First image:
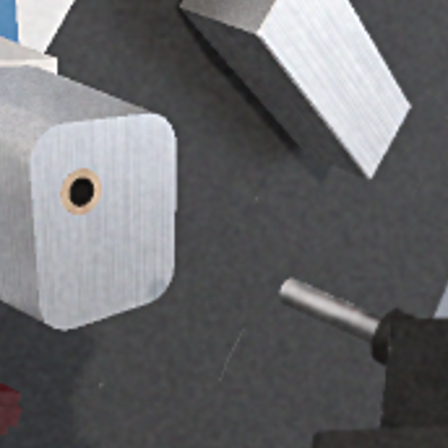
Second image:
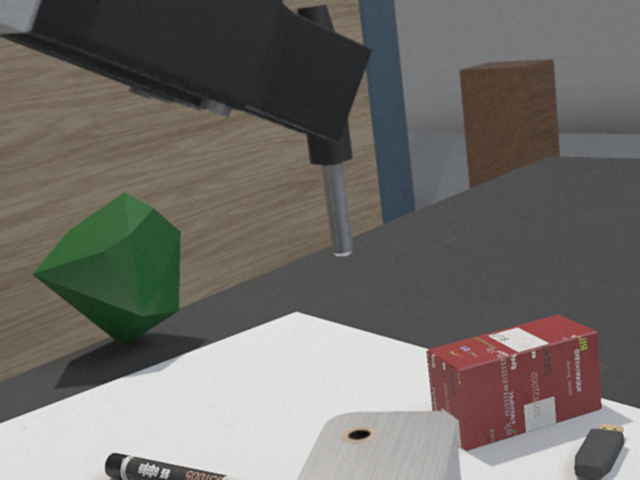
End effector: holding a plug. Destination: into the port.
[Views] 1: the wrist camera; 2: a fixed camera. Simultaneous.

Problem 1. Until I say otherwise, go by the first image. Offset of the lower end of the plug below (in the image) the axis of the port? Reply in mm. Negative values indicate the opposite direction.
1

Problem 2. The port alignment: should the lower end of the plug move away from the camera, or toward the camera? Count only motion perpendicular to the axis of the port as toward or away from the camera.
toward

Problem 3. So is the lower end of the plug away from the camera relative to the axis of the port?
yes
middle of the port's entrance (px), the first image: [81, 191]
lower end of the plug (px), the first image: [285, 289]
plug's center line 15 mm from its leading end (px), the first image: [370, 327]
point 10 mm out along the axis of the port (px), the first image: [129, 213]
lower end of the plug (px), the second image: [343, 253]
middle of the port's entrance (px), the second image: [359, 434]
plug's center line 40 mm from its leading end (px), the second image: [316, 39]
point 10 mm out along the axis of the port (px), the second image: [353, 388]
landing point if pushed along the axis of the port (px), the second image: [365, 439]
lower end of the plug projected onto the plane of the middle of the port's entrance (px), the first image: [91, 202]
